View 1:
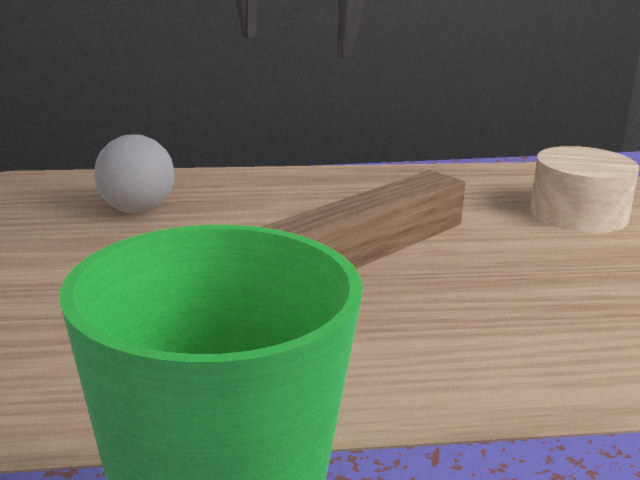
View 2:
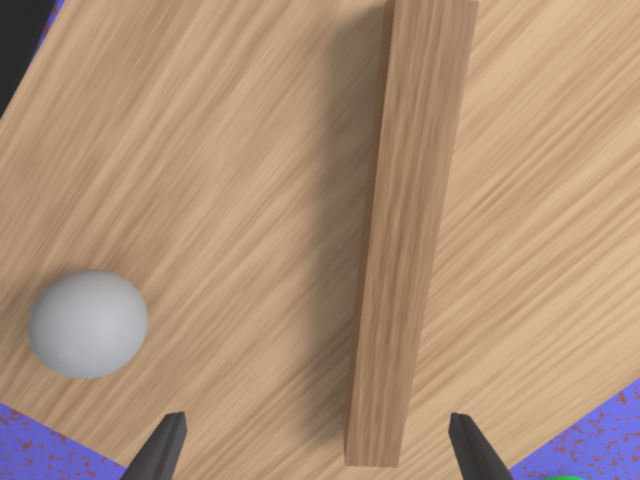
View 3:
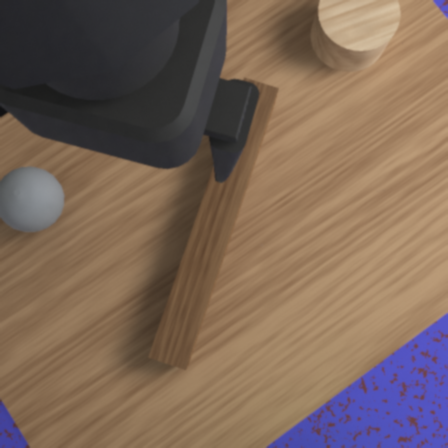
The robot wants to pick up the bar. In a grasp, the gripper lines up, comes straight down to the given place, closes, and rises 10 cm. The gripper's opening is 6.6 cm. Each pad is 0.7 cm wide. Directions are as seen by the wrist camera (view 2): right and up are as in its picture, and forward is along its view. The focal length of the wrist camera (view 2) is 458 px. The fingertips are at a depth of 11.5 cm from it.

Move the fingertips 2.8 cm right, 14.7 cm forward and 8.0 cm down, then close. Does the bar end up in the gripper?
No

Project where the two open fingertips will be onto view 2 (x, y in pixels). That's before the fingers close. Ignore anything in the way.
[310, 458] and [425, 458]
